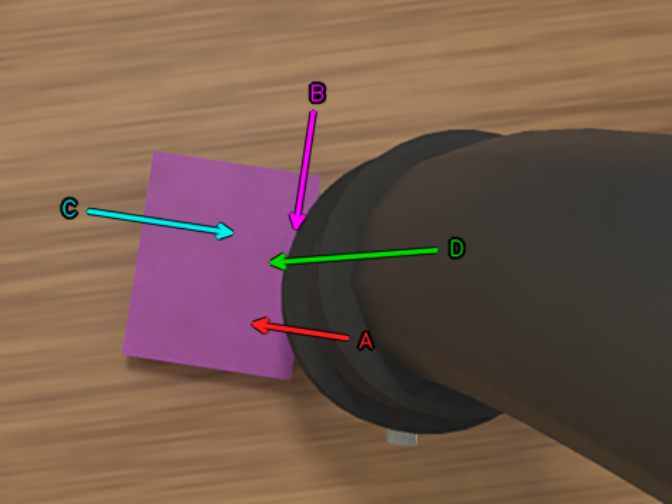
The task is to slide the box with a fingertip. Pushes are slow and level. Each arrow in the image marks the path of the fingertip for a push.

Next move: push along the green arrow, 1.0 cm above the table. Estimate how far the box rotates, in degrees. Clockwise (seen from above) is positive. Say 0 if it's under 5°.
0
